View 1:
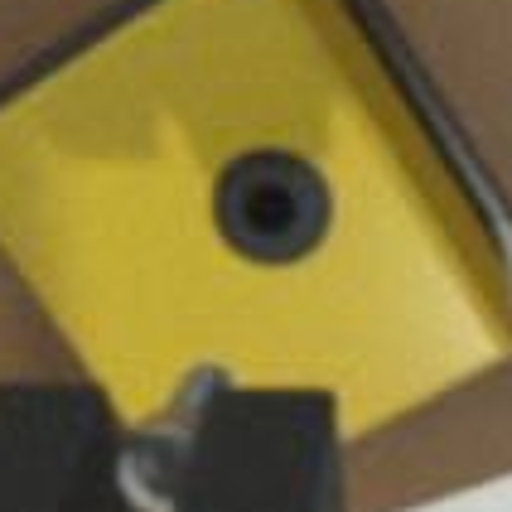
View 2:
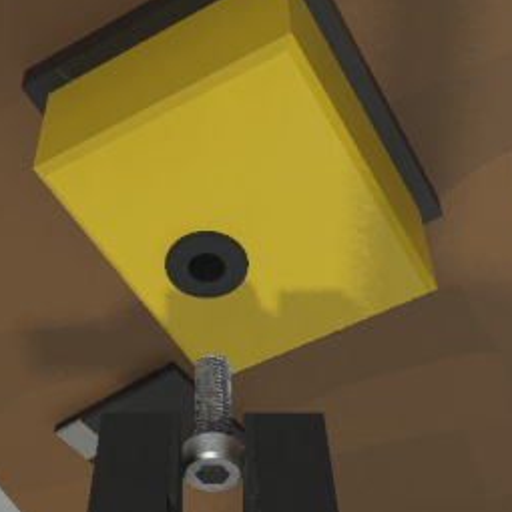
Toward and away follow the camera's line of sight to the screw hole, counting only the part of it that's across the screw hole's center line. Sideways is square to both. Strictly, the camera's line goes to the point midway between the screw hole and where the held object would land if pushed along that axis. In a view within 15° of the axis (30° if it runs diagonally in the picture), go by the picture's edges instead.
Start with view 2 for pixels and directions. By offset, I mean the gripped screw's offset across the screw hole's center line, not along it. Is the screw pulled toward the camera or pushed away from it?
pulled
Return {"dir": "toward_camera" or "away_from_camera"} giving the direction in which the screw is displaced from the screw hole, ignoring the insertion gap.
{"dir": "toward_camera"}
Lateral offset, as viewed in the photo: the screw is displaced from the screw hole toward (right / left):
Right
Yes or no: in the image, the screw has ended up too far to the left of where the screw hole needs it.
No
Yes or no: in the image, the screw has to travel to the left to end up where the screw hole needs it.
Yes
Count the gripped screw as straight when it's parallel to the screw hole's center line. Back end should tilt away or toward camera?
toward
